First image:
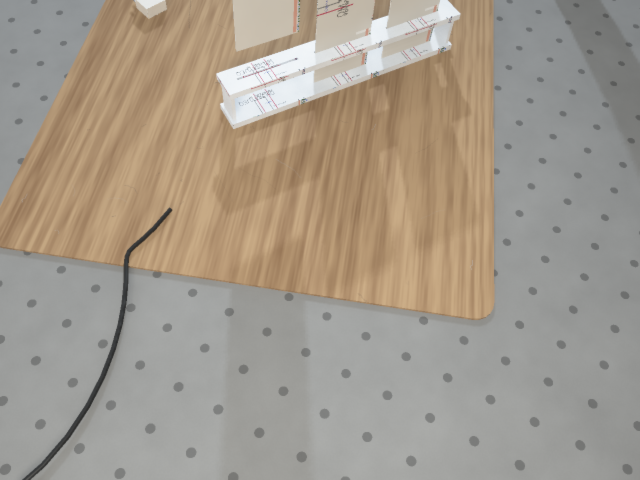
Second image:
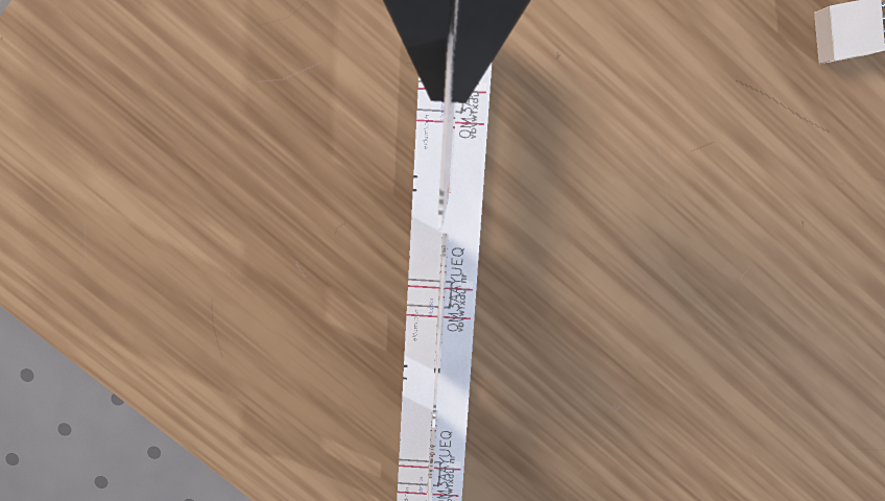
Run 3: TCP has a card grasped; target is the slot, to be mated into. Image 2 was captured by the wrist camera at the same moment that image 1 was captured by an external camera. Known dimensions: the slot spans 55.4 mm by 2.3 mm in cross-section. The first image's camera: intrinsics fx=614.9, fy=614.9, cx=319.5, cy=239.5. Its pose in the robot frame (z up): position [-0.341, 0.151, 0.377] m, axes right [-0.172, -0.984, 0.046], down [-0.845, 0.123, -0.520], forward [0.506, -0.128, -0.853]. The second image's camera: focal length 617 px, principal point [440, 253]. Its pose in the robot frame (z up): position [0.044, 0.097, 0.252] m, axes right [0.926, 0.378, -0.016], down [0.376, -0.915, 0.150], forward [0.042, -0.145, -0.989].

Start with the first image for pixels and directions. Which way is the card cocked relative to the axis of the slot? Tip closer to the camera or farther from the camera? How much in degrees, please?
0°
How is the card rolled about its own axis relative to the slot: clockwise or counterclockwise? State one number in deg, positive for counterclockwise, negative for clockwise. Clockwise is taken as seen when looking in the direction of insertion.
0
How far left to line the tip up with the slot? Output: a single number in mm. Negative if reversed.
0.6
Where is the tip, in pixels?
[267, 41]
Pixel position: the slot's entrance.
[268, 68]
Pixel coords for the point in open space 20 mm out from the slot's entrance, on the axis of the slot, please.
[267, 49]
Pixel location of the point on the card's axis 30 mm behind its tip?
[267, 9]
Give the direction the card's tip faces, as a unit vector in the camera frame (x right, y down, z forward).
[-0.06, 0.52, 0.85]
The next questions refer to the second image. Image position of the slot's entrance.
[452, 117]
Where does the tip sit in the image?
[452, 113]
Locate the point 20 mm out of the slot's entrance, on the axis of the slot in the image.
[452, 113]
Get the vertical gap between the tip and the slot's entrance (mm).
27.6 mm
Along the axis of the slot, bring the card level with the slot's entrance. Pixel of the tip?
[452, 119]
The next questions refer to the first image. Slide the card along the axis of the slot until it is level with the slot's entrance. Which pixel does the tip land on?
[268, 68]
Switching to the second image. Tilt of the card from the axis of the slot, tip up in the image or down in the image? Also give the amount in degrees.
Up, 1°
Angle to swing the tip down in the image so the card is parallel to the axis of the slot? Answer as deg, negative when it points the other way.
1
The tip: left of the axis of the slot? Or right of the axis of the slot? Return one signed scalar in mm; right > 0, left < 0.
-0.1
